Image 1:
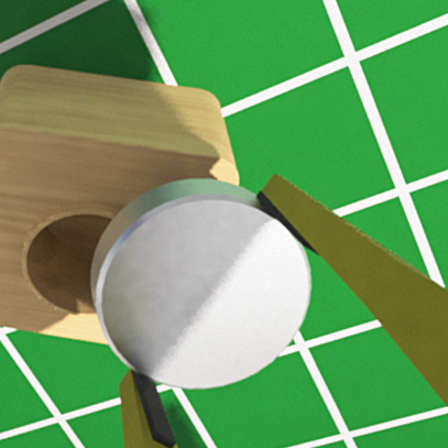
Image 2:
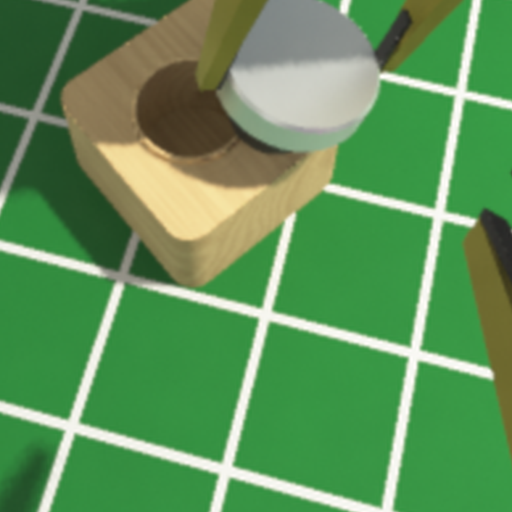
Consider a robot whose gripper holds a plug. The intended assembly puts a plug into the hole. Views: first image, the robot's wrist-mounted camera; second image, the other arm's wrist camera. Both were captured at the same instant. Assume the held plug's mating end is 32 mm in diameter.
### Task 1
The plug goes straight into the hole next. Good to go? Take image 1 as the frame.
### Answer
Not yet. Tilt the plug's rear end 9° left and 12° away from the camera, pivoting on its leading end. Shift the plug 21.0 mm left and 11.0 mm away from the camera. Then slide it straight in.
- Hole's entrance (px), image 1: (87, 266)
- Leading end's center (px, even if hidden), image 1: (171, 238)
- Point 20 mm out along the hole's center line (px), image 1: (84, 317)
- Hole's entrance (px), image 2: (190, 107)
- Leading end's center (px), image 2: (269, 117)
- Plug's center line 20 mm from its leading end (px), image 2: (290, 81)
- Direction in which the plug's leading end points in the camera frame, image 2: [-0.26, 0.57, 0.78]
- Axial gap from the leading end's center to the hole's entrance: 3.3 mm
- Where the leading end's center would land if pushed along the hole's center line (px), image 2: (269, 122)
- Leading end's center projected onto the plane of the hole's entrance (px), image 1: (171, 231)
